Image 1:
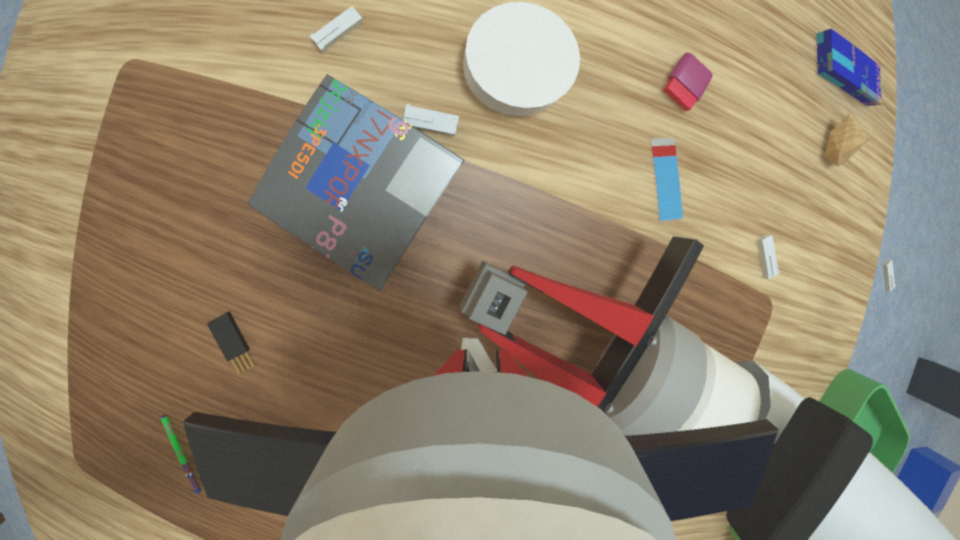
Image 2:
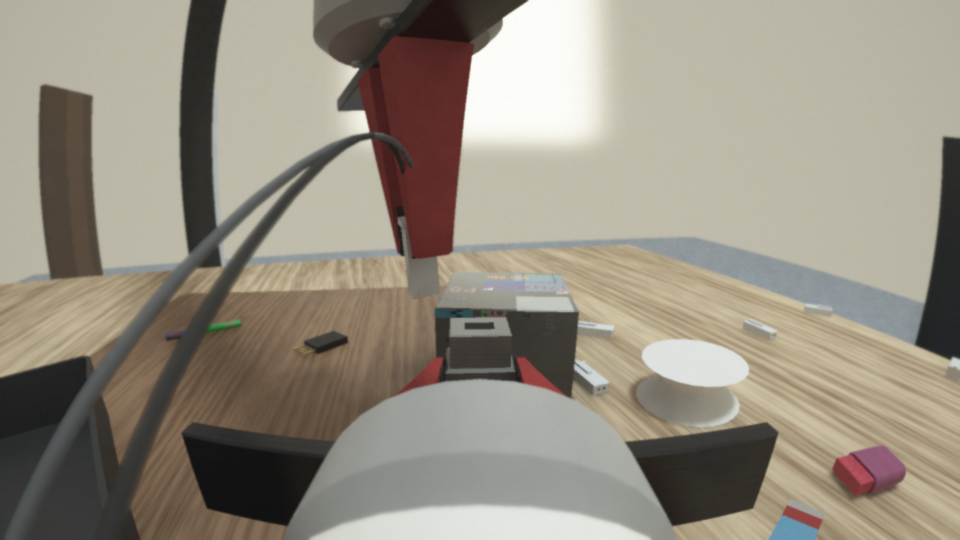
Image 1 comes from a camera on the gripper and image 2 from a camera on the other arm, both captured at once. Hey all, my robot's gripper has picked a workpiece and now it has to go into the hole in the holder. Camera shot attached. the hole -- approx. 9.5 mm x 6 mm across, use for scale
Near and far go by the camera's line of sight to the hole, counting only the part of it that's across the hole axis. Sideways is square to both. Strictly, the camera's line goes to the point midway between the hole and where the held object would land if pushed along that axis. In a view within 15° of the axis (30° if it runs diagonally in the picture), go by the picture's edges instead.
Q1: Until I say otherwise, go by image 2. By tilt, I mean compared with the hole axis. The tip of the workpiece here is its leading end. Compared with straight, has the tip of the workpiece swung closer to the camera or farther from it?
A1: farther
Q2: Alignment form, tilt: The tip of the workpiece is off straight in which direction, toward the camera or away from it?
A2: The tip is off straight by 11° away from the camera.
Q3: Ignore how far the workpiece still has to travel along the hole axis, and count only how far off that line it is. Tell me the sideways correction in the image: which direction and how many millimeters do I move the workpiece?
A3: Right, 17.4 mm
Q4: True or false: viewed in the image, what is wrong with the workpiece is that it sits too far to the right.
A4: False
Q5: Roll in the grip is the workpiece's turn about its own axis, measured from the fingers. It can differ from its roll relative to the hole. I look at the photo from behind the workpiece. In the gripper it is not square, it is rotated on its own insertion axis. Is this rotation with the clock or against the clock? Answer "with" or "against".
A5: with
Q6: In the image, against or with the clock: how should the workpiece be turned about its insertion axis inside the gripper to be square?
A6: against the clock
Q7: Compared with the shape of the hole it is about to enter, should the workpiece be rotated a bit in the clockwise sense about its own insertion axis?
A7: Yes
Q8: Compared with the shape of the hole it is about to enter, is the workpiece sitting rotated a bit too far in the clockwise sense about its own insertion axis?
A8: No
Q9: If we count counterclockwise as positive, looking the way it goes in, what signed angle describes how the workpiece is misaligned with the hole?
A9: 20°
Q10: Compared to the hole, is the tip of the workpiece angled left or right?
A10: Right.
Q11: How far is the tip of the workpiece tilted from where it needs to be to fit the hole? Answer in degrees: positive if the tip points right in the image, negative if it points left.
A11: +3°
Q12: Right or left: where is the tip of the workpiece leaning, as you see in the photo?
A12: right
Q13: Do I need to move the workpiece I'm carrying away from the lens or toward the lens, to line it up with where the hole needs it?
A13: I need to move it toward the lens.
